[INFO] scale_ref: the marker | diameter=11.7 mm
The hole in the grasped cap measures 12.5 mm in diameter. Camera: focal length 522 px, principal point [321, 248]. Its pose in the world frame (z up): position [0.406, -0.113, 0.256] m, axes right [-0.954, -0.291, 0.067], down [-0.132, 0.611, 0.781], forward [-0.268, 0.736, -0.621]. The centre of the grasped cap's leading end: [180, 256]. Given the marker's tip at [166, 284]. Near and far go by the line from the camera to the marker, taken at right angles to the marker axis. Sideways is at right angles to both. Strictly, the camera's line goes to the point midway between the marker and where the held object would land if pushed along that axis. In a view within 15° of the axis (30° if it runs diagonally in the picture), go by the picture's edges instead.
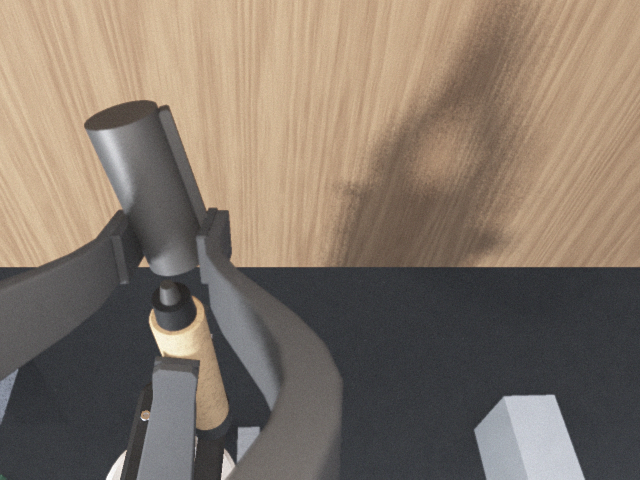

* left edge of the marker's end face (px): [160, 286]
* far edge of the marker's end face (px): [165, 279]
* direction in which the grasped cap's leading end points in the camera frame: [0.17, 0.79, 0.58]
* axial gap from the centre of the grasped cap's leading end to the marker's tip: 8.5 mm
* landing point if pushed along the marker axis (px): [185, 277]
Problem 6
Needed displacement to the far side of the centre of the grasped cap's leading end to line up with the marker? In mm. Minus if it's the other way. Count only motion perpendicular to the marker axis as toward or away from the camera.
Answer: -0.5
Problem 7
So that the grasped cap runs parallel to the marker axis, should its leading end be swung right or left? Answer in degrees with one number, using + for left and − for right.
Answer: 5
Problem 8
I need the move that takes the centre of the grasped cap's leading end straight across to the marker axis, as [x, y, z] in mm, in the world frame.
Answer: [4.7, 1.2, 2.2]
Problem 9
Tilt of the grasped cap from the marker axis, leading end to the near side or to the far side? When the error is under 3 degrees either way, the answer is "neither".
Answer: near side
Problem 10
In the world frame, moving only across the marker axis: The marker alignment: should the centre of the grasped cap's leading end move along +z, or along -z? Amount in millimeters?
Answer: 2.2 mm +z
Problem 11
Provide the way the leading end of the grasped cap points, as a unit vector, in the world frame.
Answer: [-0.42, 0.86, 0.27]
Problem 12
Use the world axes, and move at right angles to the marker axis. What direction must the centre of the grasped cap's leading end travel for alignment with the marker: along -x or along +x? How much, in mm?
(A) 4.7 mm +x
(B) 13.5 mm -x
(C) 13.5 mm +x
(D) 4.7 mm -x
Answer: A
